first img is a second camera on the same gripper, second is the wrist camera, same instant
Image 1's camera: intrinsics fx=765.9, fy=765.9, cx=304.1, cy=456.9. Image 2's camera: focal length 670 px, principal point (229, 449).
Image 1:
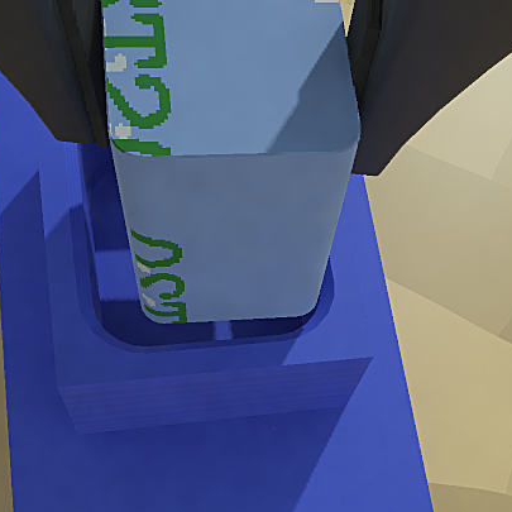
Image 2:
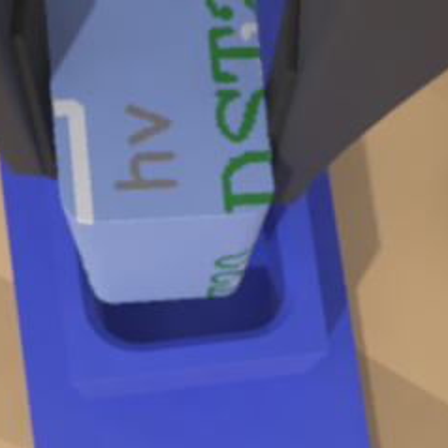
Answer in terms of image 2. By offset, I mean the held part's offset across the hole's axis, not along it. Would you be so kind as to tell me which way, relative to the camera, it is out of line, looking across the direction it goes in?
Away from the camera
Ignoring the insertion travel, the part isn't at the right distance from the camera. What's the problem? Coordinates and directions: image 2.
It's too far from the camera.
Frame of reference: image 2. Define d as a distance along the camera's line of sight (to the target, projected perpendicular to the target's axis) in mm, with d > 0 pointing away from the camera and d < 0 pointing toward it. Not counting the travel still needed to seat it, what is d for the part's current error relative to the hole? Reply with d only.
2.2
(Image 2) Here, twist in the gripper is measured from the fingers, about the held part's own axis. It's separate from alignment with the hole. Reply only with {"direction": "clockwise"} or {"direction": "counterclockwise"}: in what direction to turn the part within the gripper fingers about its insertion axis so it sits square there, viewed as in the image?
{"direction": "clockwise"}
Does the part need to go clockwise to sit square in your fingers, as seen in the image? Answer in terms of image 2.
Yes
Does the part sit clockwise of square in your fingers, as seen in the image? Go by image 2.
No
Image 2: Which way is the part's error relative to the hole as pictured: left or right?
Left
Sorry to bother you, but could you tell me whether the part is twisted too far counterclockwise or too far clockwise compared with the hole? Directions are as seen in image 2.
Clockwise
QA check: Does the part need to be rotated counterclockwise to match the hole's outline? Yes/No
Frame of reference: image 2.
Yes
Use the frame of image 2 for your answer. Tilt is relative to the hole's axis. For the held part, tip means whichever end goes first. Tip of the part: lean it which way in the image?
Right
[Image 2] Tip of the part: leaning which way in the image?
Left
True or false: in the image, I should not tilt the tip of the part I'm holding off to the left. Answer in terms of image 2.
True
